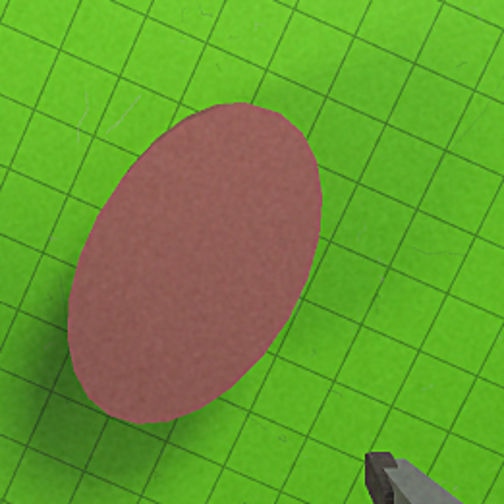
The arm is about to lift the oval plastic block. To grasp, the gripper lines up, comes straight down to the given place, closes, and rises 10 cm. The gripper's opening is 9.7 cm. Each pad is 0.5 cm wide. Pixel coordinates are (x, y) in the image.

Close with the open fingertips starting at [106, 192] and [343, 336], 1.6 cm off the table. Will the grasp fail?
No.
